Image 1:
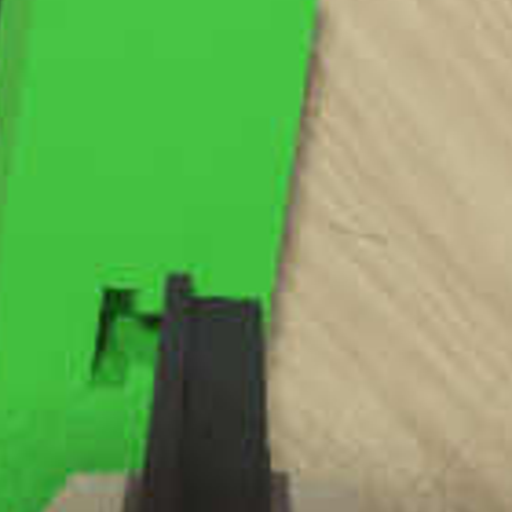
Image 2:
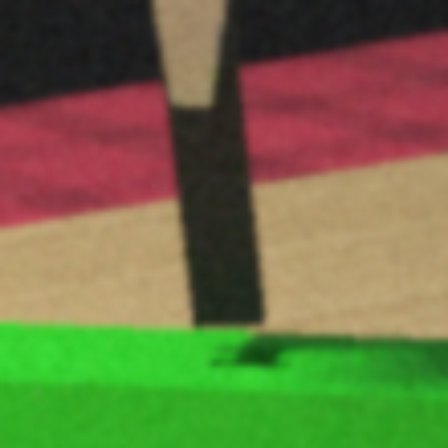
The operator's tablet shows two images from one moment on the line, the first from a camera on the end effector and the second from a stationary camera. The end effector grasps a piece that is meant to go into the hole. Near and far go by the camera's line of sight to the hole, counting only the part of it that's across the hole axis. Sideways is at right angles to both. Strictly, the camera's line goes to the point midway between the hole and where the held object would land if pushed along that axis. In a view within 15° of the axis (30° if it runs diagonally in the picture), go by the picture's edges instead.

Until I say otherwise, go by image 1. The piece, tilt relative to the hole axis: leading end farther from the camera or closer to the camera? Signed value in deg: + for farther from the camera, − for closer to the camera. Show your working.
Leading end at (214, 317)
30 mm back along its center line: (209, 487)
If it were straight, that would be at (318, 496)
The difference has a component of 54.6 px closer to the camera
At about 12.1 px/mm, that's 54.6 / 12.1 = 4.5 mm
Its tail end leans asin(4.5 / 30) = 9° that way, so its leading end points farther from the camera
Answer: 9

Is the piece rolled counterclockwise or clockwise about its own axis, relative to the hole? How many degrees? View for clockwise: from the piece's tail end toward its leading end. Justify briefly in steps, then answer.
Across its leading end, its midline runs from (167, 316) to (261, 317)
Matched to the hole, that would run from (167, 309) to (261, 324)
So it's rolled about 9° counterclockwise
Answer: 9° counterclockwise

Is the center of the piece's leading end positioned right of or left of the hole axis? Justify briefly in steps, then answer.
Leading end at (214, 317), hole at (147, 339)
Gap along the axis ≈ 4.4 mm
Pushed straight in, it lands at (203, 297)
Its miss has a component of 69.5 px right
Scale that way ≈ 10.47 px/mm
Offset = 69.5 / 10.47 = 6.6 mm
Answer: Right
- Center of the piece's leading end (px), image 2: (232, 311)
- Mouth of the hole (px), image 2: (258, 356)
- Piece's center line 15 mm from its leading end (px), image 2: (220, 204)
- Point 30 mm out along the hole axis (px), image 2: (252, 116)
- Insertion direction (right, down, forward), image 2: [0.07, 0.96, 0.28]
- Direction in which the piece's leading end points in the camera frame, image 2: [0.18, 0.84, 0.51]
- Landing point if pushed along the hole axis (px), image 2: (233, 344)
